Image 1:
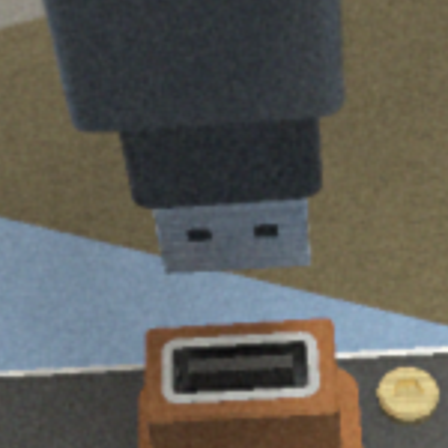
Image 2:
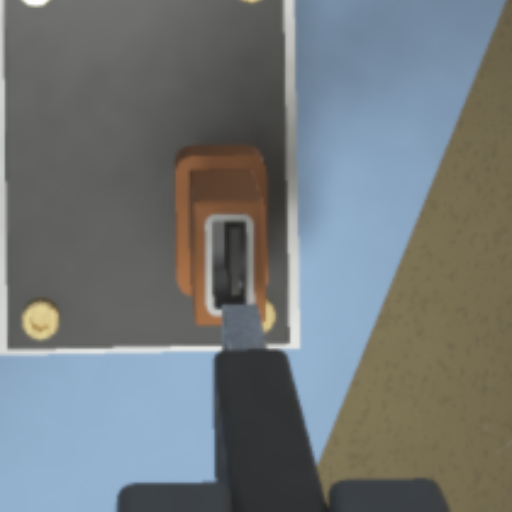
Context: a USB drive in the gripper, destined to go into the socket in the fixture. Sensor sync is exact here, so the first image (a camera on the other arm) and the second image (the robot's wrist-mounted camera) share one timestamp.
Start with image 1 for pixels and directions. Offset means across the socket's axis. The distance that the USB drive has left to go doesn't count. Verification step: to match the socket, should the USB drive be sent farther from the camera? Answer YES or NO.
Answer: YES
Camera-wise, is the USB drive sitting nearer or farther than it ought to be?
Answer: nearer
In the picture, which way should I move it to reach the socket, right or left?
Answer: left
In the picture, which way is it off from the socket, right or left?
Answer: right
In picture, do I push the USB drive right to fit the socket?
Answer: No
